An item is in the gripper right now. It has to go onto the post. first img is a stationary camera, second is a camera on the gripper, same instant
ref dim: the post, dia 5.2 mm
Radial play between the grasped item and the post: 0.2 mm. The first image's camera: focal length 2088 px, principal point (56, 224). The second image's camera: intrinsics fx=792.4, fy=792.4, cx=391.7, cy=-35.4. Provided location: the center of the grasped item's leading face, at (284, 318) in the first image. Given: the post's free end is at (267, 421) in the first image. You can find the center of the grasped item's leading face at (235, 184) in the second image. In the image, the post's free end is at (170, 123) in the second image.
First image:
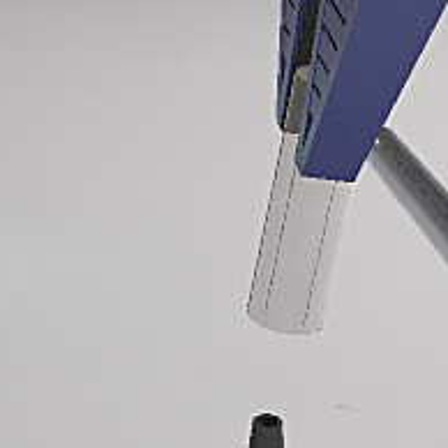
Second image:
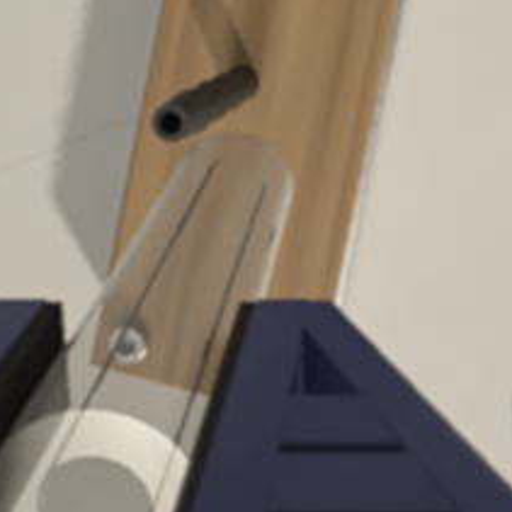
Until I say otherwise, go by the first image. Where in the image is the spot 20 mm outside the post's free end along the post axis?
(273, 292)

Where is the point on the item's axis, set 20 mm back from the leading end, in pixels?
(313, 183)

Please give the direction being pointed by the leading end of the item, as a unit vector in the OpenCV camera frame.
[-0.15, 0.91, 0.38]

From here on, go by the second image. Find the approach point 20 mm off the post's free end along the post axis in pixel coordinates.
(76, 174)

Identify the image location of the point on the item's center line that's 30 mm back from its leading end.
(126, 432)

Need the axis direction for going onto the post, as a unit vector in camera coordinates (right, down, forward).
[0.09, -0.01, 1.00]

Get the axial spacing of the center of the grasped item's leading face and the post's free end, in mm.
10.0 mm

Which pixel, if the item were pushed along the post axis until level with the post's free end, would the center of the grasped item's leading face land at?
(263, 157)

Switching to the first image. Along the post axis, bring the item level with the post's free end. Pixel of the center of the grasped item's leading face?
(281, 380)

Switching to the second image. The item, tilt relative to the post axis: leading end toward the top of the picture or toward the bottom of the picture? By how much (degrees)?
up, 10°

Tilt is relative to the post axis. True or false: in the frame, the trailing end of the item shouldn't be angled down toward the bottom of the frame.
True

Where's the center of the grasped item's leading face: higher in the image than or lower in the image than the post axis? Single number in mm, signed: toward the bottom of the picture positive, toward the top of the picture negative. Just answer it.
+3.3

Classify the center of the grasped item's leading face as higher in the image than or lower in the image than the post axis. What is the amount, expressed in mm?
lower, 3.3 mm

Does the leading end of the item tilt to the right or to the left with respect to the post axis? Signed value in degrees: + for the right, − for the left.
-5

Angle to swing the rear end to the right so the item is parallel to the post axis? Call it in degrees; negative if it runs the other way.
-5

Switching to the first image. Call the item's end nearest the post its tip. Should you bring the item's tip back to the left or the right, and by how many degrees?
The right, 9°
